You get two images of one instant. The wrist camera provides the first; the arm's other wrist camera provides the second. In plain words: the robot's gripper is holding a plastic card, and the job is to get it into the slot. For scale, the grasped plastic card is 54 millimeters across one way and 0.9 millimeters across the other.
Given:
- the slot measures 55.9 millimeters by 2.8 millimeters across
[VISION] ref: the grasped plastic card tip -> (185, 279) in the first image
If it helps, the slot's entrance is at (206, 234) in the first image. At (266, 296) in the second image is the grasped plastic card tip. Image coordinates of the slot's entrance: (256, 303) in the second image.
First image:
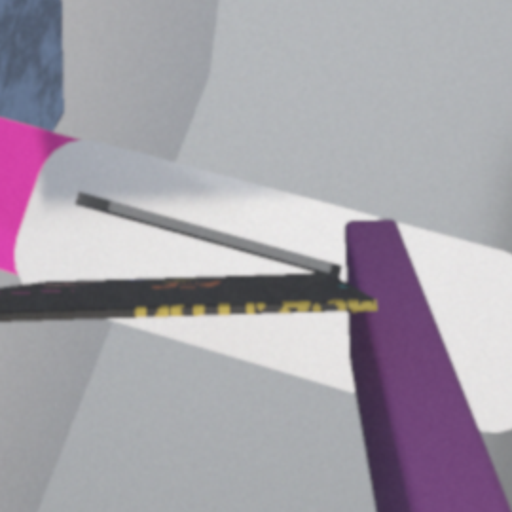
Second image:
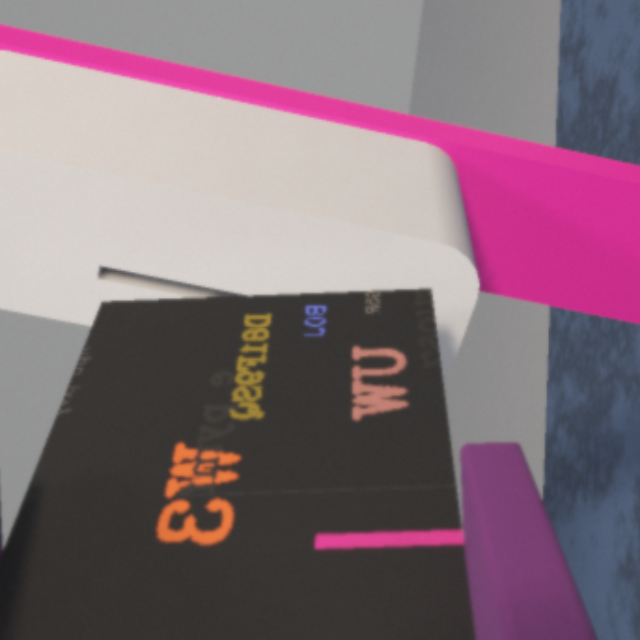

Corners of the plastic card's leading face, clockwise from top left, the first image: (52, 280), (321, 272), (321, 277), (51, 286)
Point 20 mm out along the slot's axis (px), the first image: (196, 233)
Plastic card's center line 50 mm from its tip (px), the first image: (141, 293)
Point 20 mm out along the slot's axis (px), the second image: (244, 382)
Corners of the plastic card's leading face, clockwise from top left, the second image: (110, 300), (423, 287), (423, 292), (111, 304)
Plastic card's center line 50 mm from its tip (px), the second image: (229, 565)
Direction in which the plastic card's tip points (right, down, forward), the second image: [0.00, -0.43, 0.90]
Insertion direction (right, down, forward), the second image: [0.01, -0.42, 0.91]
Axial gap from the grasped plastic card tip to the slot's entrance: 0.86 cm
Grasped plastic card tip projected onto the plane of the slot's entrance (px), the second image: (270, 265)
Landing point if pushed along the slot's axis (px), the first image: (190, 277)
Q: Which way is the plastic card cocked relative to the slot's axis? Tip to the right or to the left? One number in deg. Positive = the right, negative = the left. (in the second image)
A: 0
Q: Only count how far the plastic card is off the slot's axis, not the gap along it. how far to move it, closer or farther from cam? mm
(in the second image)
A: farther, 8.4 mm
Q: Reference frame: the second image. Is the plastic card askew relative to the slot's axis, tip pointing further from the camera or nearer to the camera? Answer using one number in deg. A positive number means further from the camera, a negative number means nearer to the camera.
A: 0
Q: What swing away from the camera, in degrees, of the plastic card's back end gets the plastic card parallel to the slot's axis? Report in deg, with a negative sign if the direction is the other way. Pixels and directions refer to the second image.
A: 0
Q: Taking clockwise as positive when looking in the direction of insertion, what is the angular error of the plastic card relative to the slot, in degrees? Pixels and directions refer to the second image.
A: -16°
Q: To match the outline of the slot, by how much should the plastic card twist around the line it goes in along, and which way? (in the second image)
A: Clockwise, 16°.
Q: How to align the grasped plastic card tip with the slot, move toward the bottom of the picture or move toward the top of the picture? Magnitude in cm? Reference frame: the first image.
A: Up, 0.80 cm
